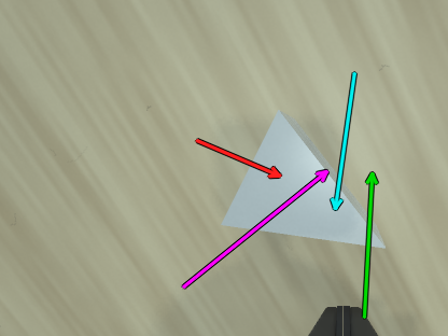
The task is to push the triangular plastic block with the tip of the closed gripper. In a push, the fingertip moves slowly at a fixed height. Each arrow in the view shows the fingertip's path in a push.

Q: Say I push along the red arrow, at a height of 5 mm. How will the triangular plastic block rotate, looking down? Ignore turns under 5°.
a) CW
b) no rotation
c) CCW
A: b
